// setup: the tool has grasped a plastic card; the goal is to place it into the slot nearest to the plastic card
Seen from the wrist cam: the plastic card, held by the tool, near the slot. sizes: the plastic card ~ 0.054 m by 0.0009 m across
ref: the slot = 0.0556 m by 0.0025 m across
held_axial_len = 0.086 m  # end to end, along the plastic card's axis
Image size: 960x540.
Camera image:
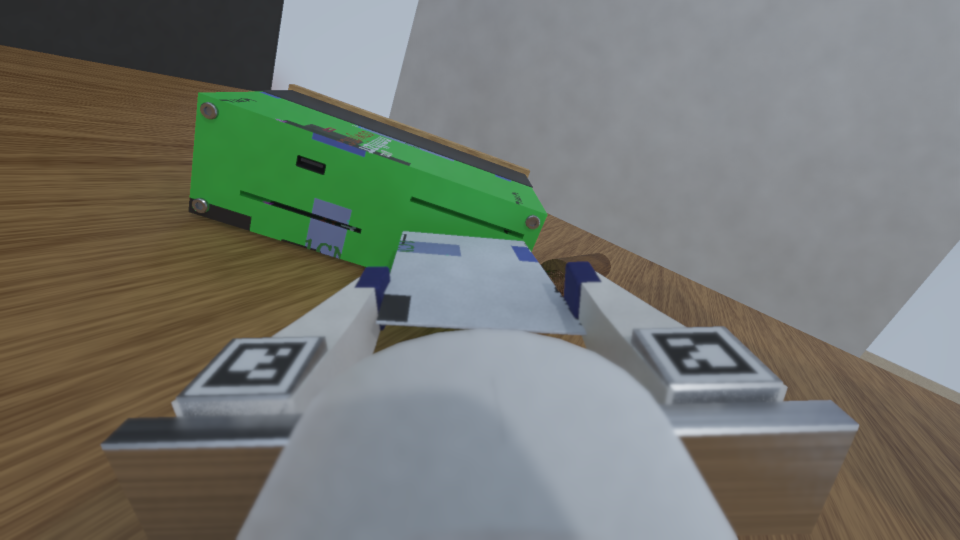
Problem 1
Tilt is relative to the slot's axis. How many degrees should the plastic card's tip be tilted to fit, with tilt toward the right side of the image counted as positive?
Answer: 4°
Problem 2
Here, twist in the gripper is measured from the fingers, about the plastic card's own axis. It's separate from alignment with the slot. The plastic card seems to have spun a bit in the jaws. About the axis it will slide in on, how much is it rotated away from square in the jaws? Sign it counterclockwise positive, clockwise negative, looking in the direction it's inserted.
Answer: -8°
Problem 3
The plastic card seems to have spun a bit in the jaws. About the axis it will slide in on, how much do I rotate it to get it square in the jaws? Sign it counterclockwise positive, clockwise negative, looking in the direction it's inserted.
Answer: 8°
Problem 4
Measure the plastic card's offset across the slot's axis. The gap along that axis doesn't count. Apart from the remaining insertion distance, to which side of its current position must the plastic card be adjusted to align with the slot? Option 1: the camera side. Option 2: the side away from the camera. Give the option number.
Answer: 1
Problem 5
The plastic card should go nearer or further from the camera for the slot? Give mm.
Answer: Nearer, 5 mm.
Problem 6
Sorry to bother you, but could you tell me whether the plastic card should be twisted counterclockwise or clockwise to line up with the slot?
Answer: Clockwise
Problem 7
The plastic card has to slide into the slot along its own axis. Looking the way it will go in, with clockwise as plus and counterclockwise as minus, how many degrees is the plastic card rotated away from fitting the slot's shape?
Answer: -13°
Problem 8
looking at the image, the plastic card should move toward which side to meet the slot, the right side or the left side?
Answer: the right side
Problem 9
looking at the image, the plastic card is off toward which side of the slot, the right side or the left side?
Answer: the left side
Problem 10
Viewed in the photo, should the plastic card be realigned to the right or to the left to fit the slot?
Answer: Right
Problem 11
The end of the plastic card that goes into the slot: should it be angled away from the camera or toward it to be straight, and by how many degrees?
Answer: Toward the camera, 4°
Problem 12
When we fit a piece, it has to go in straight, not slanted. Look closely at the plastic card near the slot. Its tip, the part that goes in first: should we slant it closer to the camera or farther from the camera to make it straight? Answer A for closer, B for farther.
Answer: A
